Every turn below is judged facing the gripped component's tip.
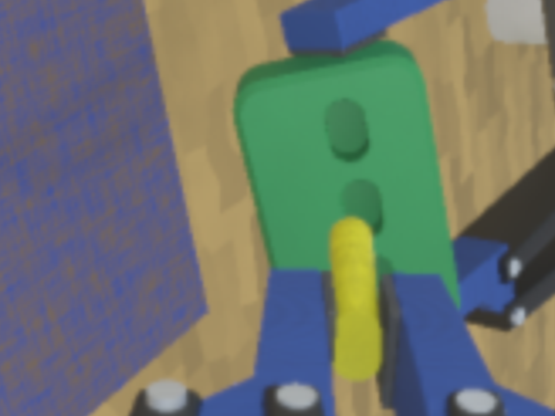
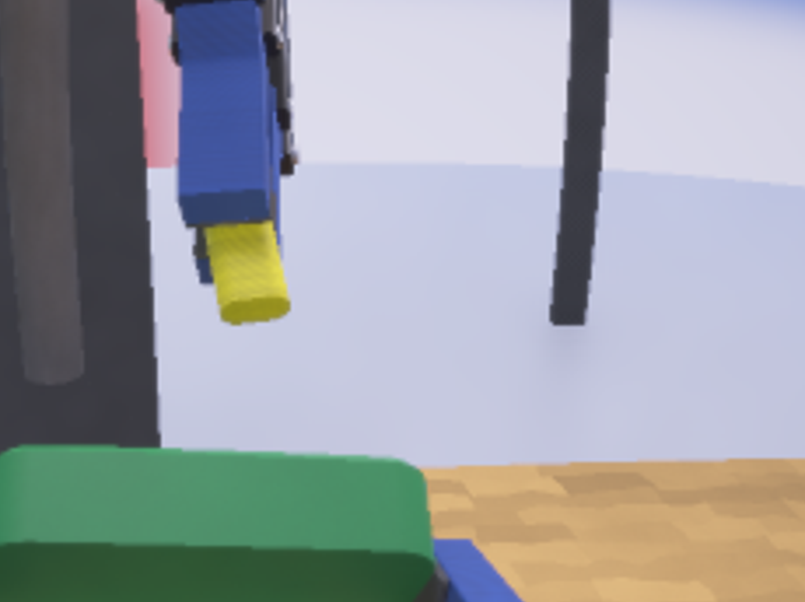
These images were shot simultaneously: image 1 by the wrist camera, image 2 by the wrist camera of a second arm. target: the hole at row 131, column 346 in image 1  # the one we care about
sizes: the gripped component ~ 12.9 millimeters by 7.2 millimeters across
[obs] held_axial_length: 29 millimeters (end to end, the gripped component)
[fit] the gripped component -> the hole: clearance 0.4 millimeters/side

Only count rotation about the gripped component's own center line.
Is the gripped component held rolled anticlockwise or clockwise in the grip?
Clockwise
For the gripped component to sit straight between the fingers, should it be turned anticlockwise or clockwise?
Anticlockwise
